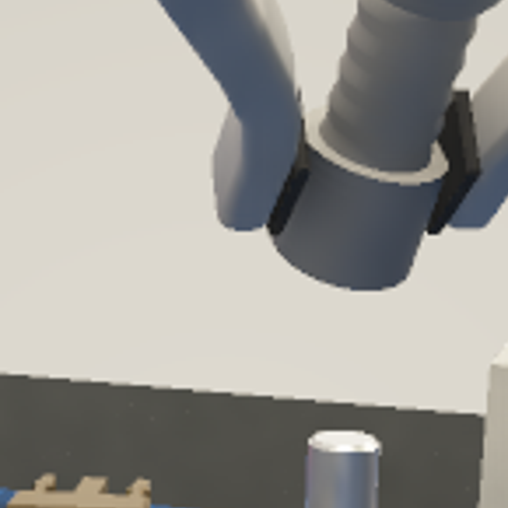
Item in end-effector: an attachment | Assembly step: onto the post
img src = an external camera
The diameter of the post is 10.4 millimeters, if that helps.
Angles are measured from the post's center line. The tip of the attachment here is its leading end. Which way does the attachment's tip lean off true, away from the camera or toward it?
Away
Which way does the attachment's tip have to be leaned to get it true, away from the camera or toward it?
Toward
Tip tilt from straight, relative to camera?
23° away from the camera.
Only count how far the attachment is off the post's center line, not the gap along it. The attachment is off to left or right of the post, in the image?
Left
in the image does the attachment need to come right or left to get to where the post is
right
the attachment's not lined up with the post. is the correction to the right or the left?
to the right
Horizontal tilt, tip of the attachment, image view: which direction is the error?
Left
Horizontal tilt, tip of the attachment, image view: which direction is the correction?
Right
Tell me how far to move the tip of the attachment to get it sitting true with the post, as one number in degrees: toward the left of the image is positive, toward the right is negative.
-14°
